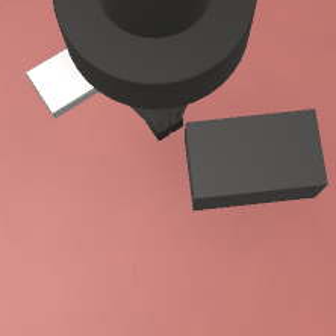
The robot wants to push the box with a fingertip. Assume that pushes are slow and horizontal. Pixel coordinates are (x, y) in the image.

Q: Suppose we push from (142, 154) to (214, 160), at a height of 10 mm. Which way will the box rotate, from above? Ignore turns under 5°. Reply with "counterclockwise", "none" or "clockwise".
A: none
